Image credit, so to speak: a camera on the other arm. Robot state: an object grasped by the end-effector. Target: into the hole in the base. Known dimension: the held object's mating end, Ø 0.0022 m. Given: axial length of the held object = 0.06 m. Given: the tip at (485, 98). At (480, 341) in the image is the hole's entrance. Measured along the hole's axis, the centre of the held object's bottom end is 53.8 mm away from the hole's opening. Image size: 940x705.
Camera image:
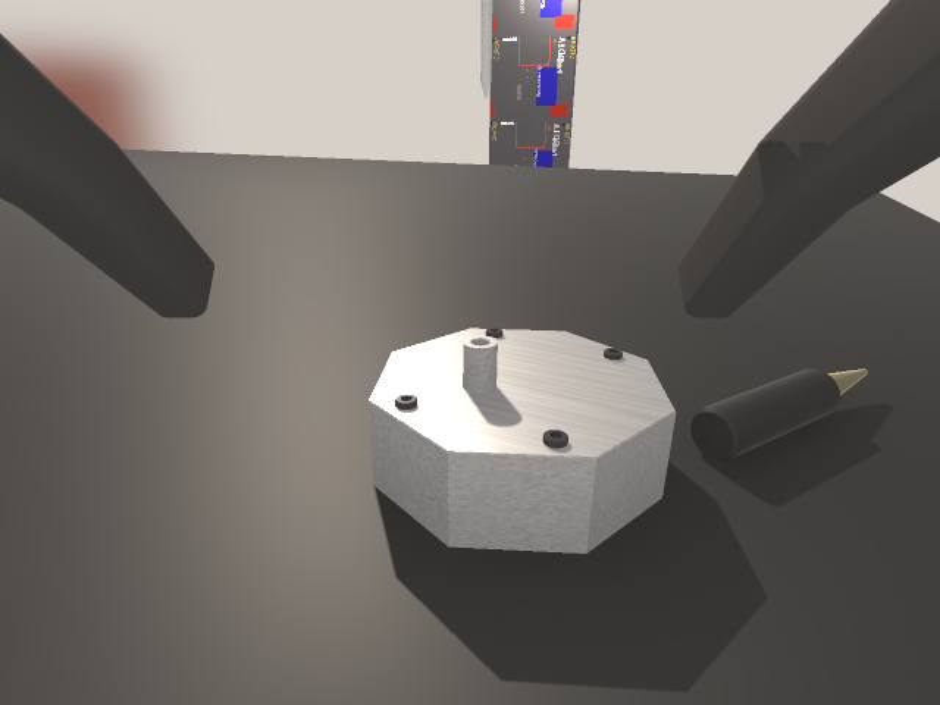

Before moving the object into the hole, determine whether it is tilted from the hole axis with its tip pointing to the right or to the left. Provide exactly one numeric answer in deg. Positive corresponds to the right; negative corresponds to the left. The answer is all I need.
0
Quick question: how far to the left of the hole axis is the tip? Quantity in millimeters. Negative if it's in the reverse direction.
-0.3
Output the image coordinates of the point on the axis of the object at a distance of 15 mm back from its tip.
(486, 14)
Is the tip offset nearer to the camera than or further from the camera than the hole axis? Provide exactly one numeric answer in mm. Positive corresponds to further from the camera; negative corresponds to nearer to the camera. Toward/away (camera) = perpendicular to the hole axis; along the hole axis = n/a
-1.1
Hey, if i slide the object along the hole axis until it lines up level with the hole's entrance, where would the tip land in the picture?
(481, 343)
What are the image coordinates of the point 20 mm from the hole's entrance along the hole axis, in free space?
(481, 260)
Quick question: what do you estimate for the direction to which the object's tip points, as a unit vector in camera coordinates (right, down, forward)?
[0.00, 0.92, 0.38]
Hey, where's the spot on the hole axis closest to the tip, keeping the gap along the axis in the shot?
(484, 98)
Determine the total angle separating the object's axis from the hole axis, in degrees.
0 deg
